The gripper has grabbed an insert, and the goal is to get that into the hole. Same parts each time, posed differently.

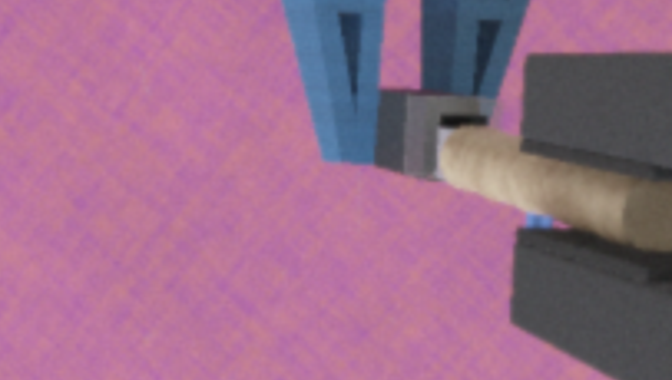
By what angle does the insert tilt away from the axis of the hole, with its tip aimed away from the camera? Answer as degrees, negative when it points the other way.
0

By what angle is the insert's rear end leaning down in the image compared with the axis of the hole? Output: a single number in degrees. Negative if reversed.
1

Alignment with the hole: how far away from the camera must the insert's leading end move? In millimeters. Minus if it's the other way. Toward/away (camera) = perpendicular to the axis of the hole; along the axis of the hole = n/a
1.0

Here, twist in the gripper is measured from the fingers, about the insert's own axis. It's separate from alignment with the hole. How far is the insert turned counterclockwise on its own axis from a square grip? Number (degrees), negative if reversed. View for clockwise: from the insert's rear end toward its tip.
0

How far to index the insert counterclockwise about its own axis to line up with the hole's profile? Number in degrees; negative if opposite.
0

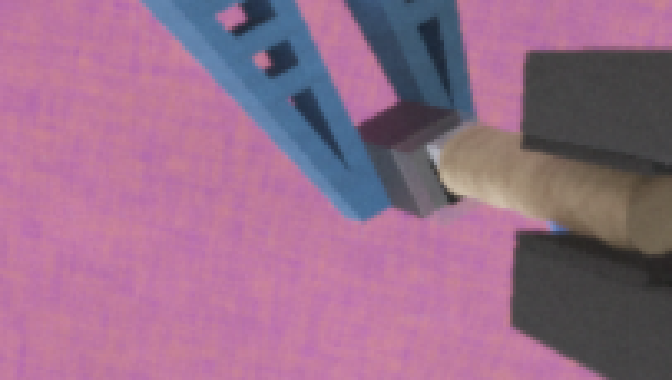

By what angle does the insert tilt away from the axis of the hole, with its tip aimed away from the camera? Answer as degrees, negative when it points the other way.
-1

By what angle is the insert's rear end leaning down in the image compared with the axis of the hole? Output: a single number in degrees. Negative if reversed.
1

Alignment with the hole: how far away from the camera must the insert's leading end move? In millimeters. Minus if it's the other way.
1.5

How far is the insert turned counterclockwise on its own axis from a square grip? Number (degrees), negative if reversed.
30

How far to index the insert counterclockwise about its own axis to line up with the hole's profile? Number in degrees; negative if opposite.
0

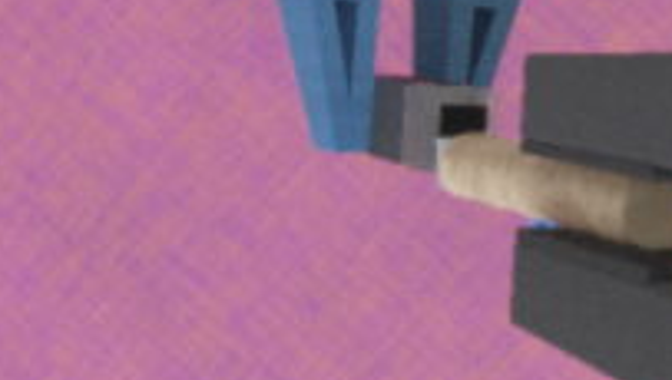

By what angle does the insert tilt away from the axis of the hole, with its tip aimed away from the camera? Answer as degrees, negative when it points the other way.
3

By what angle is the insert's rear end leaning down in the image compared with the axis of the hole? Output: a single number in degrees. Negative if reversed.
-1

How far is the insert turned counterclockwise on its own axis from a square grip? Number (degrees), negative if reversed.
6

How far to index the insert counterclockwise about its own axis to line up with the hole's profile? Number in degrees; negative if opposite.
-6

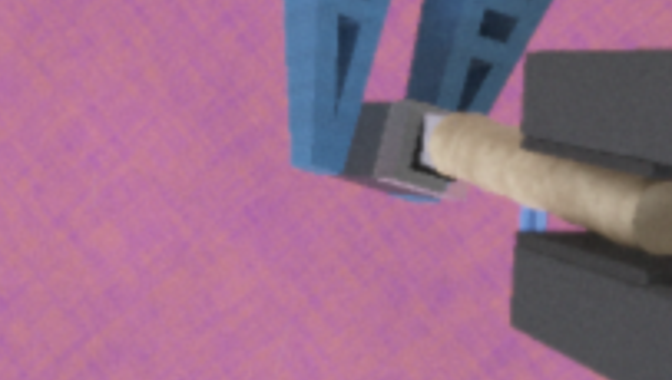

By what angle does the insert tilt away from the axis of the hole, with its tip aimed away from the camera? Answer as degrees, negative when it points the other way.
-2

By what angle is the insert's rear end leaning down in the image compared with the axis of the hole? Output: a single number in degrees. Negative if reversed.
8

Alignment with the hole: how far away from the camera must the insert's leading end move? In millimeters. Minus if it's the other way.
0.9

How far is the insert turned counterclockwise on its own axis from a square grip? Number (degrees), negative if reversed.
0

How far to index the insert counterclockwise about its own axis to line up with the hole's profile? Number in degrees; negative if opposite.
-14
